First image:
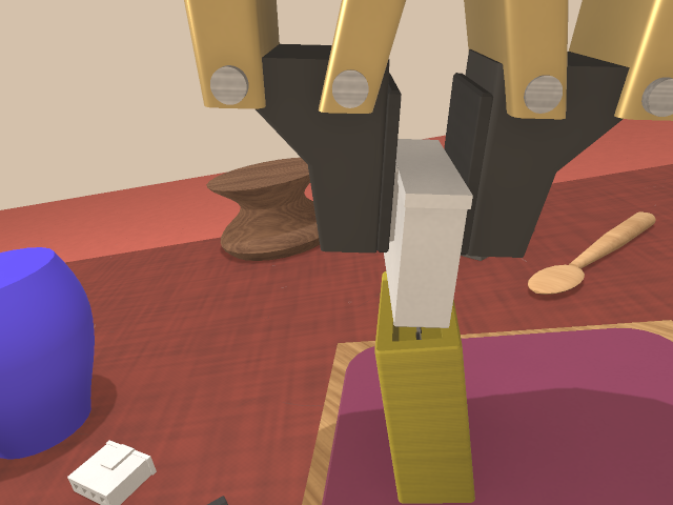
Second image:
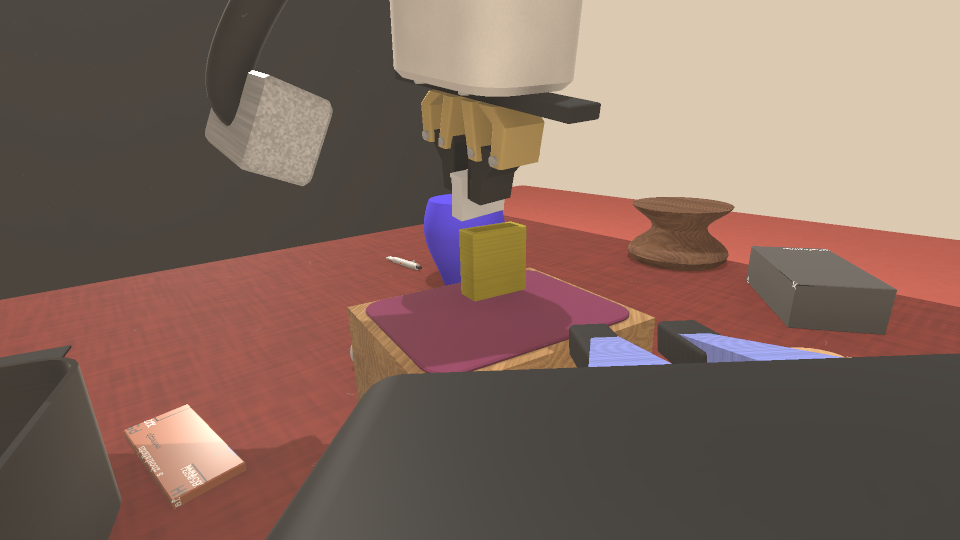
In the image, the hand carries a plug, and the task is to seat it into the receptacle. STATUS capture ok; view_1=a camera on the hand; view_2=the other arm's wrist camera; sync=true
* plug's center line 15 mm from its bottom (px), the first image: (419, 205)
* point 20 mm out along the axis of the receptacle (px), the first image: (404, 208)
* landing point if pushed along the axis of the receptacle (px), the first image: (416, 325)
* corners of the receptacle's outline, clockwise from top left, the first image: (395, 275), (434, 271), (442, 338), (392, 341)
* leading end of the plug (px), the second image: (478, 213)
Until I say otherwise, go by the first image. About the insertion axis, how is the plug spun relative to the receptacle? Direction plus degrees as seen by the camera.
CCW 6°
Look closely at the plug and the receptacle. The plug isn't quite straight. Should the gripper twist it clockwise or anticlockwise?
clockwise
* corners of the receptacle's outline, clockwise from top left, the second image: (466, 229), (509, 222), (519, 225), (475, 232)
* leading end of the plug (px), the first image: (411, 283)
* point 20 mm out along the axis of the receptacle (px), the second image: (492, 189)
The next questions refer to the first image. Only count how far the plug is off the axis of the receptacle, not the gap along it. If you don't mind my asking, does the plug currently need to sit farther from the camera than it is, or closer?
farther
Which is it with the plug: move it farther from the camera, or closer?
Move it farther from the camera, 8.9 mm.
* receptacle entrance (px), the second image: (493, 227)
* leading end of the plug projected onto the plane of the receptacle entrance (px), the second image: (478, 229)
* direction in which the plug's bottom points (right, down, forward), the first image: [-0.02, 0.89, 0.46]
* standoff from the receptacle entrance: 8.7 mm
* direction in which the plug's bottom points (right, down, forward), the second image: [-0.02, 0.87, 0.49]
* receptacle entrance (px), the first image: (415, 302)
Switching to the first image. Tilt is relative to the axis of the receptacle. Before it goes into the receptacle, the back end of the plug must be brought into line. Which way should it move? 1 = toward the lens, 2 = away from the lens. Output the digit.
2
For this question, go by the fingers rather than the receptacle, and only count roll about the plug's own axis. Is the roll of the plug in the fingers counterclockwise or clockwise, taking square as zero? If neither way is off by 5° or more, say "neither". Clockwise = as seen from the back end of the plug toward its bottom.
neither
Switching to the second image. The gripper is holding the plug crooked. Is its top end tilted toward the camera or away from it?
toward
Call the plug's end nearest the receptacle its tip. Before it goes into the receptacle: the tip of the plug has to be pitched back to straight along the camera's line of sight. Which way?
Toward the lens
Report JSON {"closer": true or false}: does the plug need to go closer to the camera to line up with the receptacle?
{"closer": false}
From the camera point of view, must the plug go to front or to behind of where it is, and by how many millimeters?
To behind, 4.7 mm
